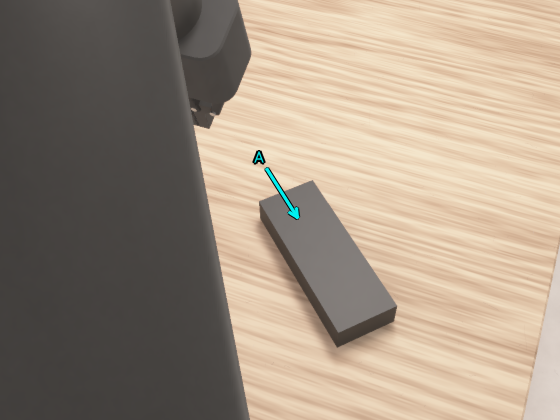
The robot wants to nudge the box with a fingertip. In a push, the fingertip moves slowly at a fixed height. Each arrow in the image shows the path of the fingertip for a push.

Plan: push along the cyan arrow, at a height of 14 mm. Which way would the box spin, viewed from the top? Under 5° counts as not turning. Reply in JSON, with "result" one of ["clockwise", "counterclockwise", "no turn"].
{"result": "no turn"}
